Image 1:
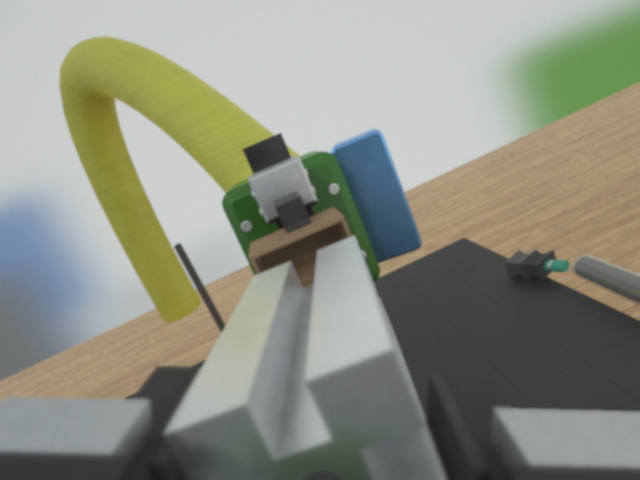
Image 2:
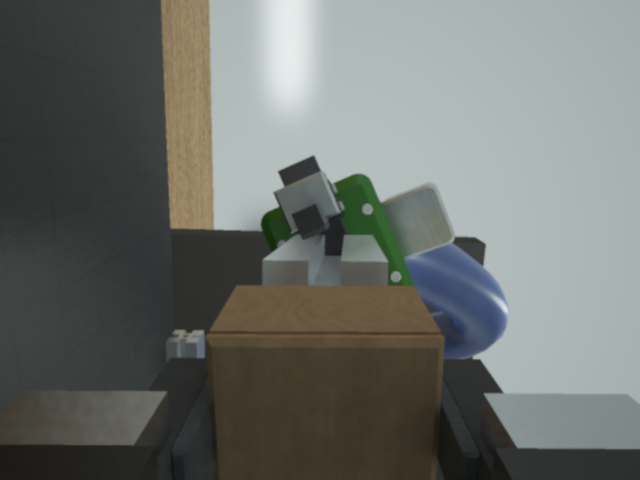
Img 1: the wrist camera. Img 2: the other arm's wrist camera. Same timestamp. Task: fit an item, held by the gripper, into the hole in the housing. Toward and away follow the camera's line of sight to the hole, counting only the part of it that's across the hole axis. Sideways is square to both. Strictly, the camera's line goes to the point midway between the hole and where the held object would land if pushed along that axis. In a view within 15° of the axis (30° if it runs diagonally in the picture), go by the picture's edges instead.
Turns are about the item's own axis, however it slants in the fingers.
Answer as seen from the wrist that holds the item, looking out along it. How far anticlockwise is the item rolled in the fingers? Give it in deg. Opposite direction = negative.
24
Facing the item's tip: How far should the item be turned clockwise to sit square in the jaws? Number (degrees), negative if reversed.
-24
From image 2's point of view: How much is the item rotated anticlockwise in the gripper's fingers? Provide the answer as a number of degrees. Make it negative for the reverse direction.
-24
